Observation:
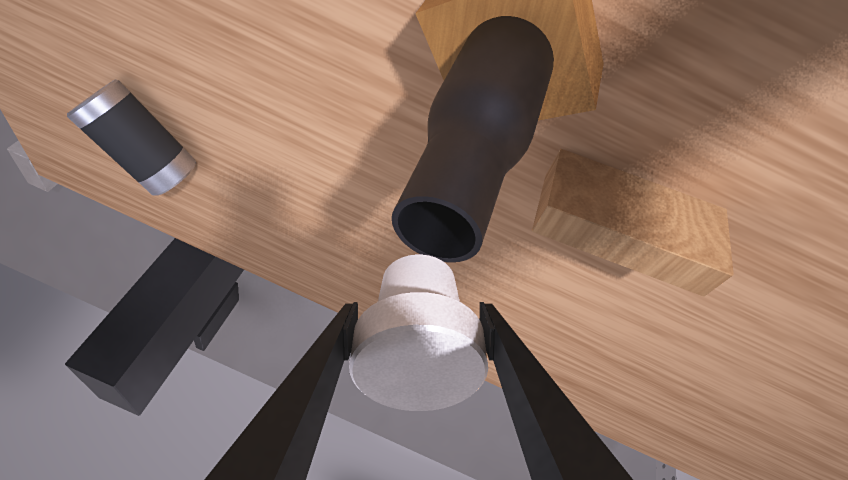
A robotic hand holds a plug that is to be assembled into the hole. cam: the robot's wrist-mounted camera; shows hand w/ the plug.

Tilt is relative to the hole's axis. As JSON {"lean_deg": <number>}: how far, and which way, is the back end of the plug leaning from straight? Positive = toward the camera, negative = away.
{"lean_deg": 17}
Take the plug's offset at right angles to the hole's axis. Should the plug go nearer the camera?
Yes
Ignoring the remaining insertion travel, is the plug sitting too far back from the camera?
Yes.
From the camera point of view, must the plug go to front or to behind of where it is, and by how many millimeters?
To front, 8 mm
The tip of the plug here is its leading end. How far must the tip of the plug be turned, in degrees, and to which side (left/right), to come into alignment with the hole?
15 degrees, right
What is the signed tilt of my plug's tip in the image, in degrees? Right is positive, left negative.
-15°
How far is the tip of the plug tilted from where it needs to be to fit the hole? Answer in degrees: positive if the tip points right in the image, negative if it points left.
-15°
